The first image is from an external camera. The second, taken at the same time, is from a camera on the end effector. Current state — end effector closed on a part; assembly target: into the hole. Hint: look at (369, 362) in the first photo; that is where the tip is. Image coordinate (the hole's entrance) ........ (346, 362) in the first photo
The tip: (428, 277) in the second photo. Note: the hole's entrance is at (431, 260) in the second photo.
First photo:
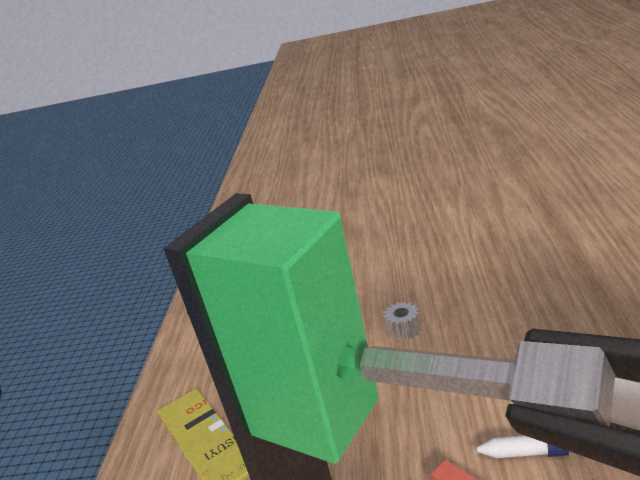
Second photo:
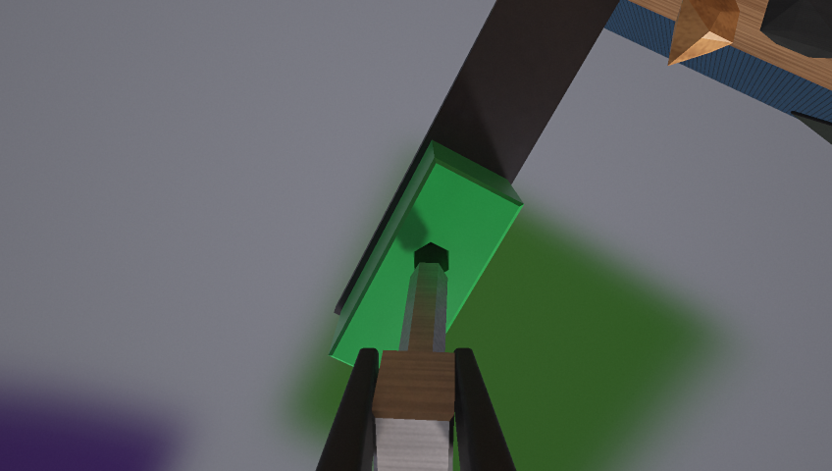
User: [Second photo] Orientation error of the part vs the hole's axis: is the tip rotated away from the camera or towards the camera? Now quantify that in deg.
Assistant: 7 deg towards
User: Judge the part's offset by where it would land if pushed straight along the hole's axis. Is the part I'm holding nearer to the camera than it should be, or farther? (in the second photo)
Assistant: It's farther than it should be.
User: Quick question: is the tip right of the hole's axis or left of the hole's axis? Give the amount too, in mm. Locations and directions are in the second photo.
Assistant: 1.1 mm left
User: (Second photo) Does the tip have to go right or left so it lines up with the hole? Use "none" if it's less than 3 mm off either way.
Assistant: none
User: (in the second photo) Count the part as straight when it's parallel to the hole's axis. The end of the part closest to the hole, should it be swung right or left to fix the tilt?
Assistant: It should be swung left.
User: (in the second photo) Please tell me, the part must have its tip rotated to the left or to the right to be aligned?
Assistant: To the left.
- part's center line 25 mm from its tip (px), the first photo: (437, 371)
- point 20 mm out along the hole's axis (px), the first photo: (398, 374)
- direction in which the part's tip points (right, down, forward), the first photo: [-0.80, 0.02, 0.59]
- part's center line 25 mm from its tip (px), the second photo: (424, 319)
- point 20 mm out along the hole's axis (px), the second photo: (432, 283)
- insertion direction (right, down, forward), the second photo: [0.00, -0.31, 0.95]
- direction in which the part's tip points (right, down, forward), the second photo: [0.07, -0.42, 0.90]
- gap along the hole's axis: 9.6 mm
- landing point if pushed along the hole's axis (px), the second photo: (428, 266)
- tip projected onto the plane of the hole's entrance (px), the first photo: (345, 357)
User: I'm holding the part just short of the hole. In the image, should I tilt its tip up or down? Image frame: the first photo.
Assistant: Up
